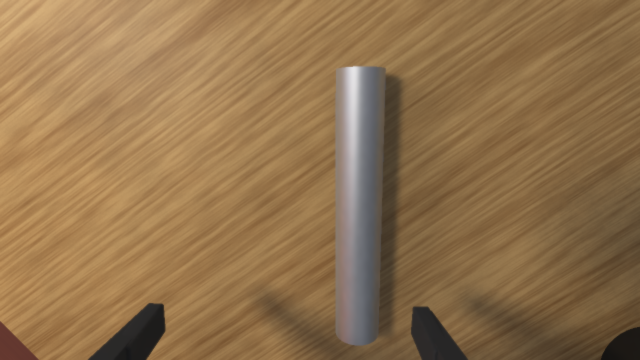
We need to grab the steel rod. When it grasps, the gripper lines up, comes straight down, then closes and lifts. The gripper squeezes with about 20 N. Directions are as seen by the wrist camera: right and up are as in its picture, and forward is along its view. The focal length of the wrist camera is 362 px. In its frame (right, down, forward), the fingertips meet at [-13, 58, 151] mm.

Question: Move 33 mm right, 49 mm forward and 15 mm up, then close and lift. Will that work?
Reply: Yes

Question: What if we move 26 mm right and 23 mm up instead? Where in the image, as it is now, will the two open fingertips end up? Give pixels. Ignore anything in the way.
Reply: [227, 261] and [473, 264]

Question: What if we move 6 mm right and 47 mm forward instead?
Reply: [213, 284] and [401, 287]
